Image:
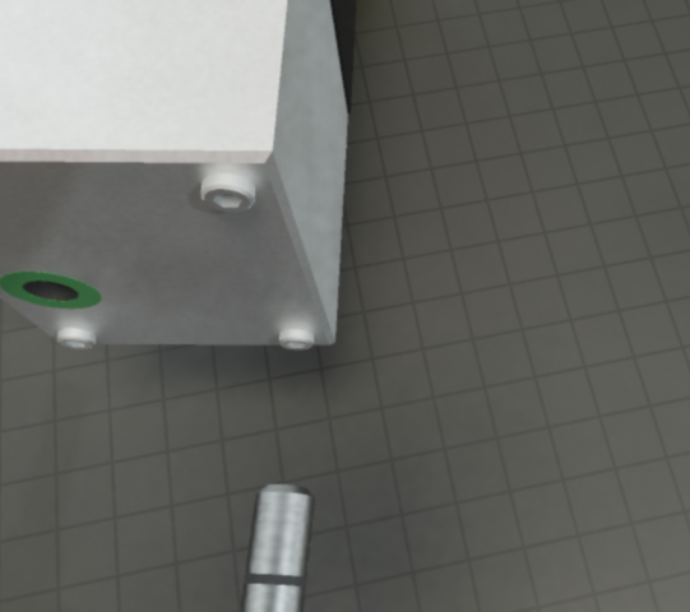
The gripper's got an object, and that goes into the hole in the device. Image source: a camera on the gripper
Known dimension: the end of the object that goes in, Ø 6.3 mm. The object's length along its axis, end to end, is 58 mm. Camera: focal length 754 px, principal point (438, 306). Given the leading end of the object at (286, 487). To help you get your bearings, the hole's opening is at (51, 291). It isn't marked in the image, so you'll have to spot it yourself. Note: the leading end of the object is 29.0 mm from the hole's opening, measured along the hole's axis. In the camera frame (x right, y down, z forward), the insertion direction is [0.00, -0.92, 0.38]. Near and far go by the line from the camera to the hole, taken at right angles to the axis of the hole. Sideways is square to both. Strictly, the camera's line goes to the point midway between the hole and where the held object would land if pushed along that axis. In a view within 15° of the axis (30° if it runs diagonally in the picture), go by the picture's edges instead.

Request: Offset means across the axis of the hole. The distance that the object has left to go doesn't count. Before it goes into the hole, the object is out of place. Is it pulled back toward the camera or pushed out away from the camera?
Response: Pulled back
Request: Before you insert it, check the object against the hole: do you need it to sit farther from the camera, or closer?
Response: Farther
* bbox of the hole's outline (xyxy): [22, 280, 79, 300]
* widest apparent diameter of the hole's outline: 57 px
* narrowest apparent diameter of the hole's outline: 18 px
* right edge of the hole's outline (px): (79, 294)
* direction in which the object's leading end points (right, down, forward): [0.05, -0.92, 0.38]
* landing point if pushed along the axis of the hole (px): (304, 248)
